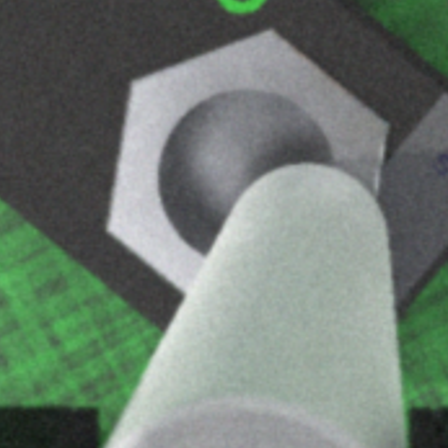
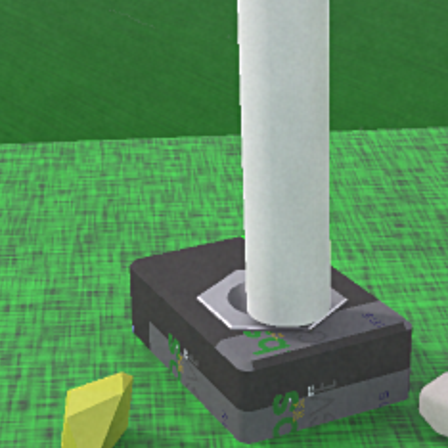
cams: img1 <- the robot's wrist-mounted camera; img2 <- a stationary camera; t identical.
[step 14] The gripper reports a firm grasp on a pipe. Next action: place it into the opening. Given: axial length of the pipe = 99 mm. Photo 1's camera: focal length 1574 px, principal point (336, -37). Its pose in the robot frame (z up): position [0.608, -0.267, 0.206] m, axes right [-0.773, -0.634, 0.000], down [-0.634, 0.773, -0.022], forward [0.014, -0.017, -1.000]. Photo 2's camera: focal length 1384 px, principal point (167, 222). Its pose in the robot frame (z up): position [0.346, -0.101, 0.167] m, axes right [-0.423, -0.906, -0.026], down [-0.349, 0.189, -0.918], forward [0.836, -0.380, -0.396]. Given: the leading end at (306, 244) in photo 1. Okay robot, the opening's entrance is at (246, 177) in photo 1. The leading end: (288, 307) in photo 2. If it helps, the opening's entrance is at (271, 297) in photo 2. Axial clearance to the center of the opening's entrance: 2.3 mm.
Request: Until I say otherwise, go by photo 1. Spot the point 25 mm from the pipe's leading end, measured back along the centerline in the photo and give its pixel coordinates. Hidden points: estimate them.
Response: (297, 288)
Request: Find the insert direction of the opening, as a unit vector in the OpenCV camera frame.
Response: [0.00, 0.02, 1.00]
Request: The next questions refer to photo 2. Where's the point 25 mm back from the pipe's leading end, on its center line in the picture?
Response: (286, 206)
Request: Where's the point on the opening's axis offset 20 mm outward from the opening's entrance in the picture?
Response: (271, 219)
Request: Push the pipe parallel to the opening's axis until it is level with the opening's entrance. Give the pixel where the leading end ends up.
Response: (288, 316)
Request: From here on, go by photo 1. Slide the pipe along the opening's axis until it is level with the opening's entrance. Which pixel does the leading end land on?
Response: (307, 241)
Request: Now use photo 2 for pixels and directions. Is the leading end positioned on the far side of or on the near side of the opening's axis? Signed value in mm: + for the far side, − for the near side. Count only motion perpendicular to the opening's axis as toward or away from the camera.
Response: -9.6
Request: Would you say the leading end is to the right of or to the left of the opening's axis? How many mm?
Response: 3.9 mm right
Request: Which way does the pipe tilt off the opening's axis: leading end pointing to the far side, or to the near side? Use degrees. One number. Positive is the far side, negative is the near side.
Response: +1
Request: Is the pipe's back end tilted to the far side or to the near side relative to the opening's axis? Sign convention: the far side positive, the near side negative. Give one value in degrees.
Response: -1
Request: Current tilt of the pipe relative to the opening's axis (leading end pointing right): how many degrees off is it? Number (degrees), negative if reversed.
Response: +1
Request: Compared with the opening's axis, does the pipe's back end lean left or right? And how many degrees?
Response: 1 degree left
